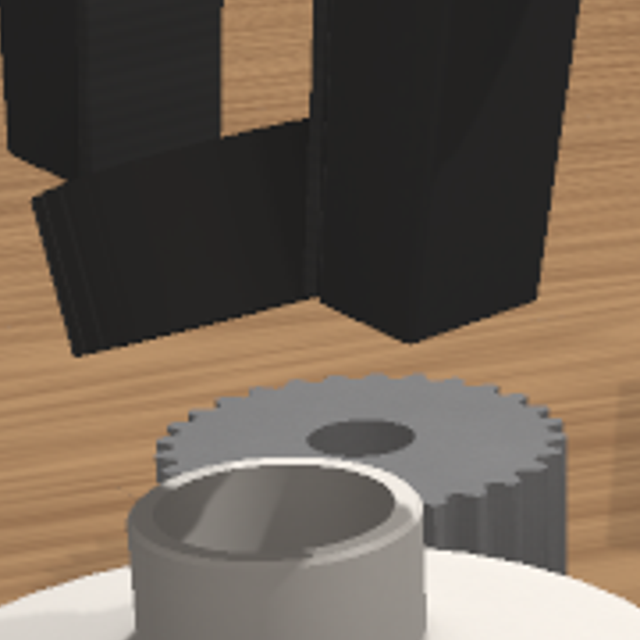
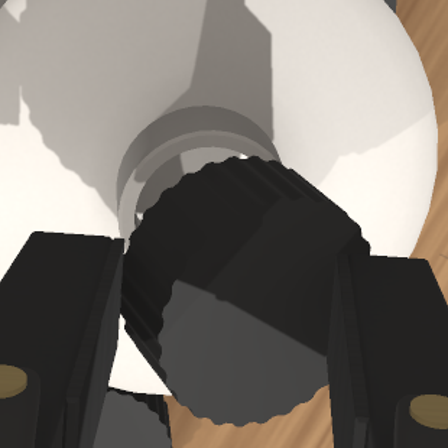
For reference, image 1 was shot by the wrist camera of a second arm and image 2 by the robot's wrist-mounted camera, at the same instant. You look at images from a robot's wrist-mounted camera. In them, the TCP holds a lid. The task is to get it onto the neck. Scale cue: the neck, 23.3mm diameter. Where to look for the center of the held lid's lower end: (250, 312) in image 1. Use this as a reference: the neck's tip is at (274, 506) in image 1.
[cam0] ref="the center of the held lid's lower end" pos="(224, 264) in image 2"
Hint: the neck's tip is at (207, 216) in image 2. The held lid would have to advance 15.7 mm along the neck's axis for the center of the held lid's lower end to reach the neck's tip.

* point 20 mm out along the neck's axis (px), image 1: (258, 255)
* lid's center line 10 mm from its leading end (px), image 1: (216, 181)
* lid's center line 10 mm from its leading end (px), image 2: (263, 304)
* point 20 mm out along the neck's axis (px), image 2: (224, 286)
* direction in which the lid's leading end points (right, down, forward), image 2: [-0.49, -0.21, 0.85]
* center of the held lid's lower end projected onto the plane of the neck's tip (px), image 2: (211, 211)
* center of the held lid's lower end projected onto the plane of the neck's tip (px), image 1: (263, 507)
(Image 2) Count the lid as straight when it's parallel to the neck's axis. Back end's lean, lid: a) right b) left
a
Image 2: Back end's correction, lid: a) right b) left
b
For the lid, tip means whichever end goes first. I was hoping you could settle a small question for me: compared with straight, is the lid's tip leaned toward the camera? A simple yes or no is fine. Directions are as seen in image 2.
Yes
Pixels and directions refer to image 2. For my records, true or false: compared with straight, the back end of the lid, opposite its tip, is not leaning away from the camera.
False
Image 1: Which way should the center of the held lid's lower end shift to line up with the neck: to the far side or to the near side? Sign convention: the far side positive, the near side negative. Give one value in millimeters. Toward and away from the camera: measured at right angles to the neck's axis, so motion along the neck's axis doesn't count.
0
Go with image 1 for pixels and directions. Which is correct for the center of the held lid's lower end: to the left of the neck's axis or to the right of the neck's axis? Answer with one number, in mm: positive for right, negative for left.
-1
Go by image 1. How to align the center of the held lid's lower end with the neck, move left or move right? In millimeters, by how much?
right, 1 mm
